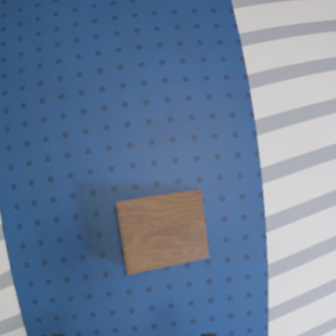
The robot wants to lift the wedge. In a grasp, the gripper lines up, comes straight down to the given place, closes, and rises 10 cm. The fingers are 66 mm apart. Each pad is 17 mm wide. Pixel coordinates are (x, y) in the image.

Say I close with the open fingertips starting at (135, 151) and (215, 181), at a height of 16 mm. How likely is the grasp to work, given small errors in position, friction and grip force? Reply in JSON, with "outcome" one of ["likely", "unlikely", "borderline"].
{"outcome": "unlikely"}
